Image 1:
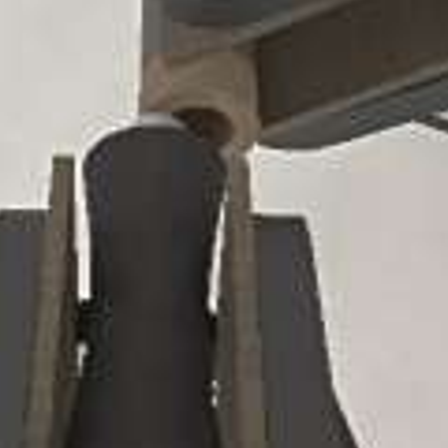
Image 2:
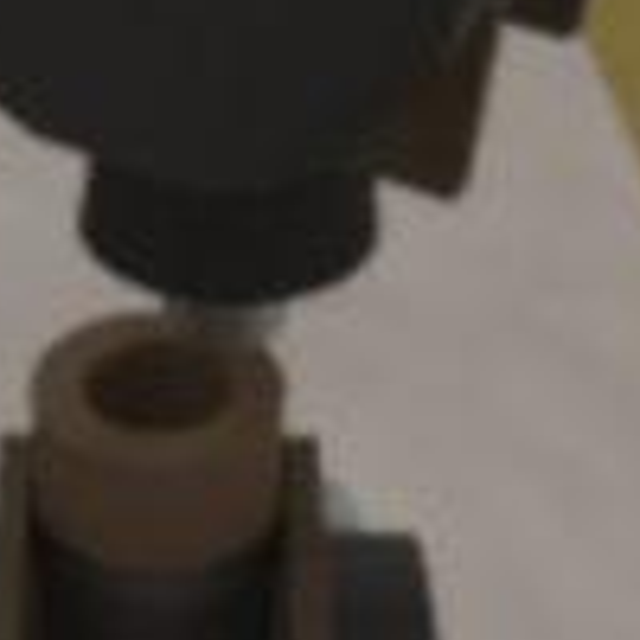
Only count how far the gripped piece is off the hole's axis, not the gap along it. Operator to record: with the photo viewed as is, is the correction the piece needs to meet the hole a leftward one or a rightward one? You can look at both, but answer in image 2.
Leftward
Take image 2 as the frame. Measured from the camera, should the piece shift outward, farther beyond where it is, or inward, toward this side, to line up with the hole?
Inward
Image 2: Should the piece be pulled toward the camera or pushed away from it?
pulled
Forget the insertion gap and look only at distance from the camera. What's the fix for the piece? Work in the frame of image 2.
Move it toward the camera.
